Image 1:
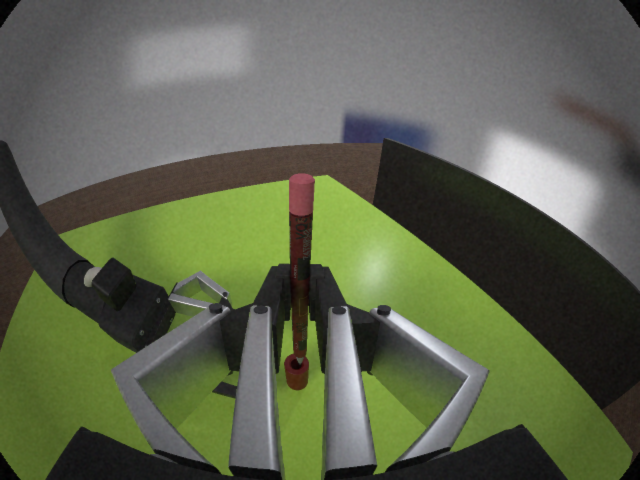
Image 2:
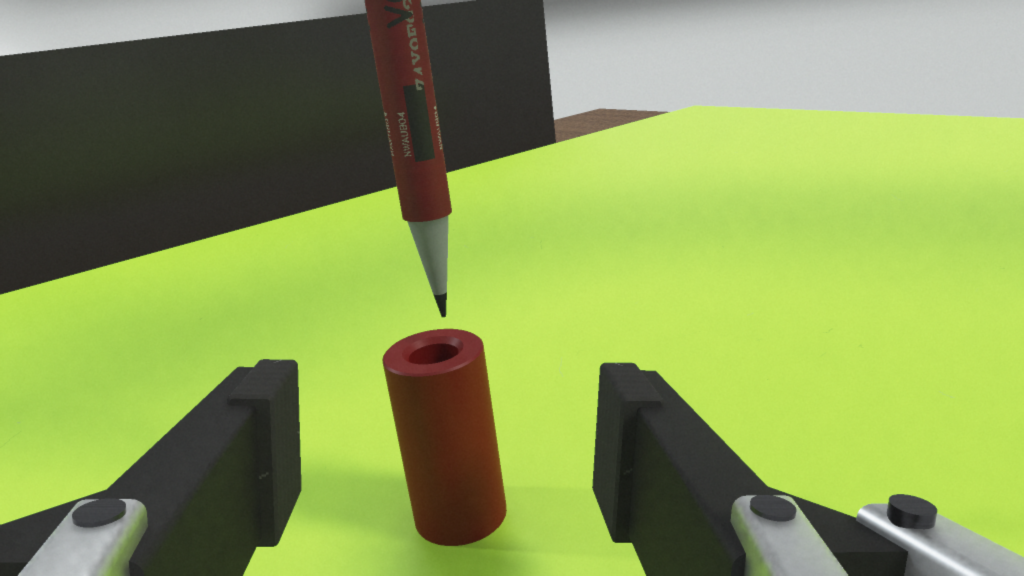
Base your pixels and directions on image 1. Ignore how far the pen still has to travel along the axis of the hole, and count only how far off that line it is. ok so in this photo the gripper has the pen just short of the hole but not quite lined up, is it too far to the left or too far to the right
too far to the right

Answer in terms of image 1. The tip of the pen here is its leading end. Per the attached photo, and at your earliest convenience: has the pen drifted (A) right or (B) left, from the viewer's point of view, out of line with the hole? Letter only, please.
A

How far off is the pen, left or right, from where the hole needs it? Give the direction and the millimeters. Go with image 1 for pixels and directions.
2.9 mm right

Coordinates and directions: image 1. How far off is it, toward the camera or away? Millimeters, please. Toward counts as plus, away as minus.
+3.6 mm
